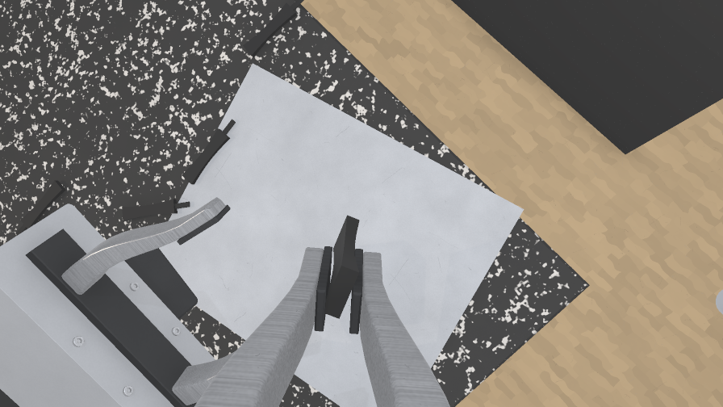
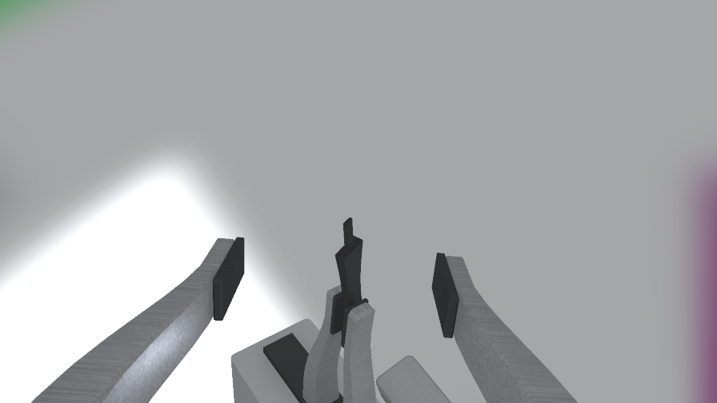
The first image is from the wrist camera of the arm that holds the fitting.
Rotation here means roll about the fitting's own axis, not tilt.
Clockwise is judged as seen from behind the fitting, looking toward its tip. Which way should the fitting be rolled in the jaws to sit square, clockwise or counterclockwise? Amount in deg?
18 degrees counterclockwise

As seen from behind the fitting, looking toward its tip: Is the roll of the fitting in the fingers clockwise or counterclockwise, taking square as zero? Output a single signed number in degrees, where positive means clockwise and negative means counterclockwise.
18

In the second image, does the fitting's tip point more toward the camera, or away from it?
Toward

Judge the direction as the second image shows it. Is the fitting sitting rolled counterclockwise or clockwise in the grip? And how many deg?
18 degrees counterclockwise

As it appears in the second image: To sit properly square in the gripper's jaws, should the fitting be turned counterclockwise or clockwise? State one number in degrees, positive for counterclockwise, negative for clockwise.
-18
